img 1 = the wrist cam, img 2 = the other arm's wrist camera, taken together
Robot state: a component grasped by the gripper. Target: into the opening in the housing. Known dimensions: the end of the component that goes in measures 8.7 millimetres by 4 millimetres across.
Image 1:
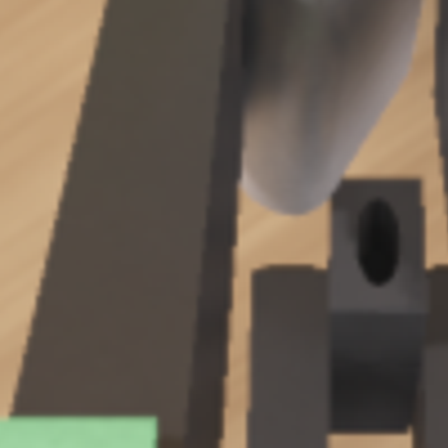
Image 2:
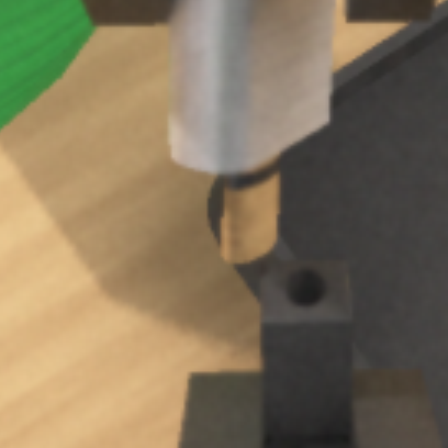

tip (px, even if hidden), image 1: (318, 171)
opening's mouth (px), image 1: (378, 241)
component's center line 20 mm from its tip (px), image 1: (330, 74)
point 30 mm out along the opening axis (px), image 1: (389, 89)
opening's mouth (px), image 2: (305, 287)
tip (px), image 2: (249, 248)
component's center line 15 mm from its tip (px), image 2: (253, 109)
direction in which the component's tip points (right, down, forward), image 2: [-0.04, 0.84, 0.54]
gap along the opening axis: 1 mm
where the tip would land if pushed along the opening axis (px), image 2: (250, 260)
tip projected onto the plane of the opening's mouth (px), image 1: (318, 177)

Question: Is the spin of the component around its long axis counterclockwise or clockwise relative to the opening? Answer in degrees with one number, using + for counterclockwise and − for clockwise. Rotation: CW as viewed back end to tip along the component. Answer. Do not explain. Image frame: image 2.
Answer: -30

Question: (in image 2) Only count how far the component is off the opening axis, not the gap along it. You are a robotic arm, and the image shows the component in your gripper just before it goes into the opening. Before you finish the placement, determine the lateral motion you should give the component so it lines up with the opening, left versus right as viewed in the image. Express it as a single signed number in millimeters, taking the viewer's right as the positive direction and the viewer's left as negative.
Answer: +6 mm

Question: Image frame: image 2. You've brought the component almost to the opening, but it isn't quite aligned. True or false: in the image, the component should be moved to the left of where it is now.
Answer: False

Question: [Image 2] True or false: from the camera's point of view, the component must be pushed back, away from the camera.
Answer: False

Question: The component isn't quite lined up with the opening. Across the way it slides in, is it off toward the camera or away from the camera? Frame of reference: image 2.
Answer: away

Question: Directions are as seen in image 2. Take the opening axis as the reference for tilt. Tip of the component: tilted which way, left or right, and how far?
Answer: 3° to the left

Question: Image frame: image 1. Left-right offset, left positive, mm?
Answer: 6 mm

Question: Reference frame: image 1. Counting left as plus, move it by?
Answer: -6 mm
